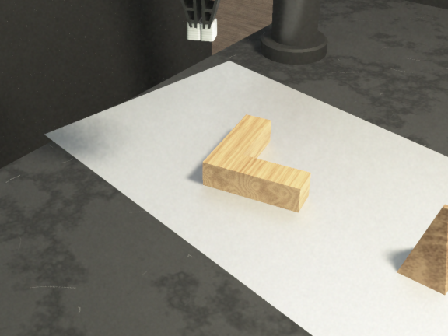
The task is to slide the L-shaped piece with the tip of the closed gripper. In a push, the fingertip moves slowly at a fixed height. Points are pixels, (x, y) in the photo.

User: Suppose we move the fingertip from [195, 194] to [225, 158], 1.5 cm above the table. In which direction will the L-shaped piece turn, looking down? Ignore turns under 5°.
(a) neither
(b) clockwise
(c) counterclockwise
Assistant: b
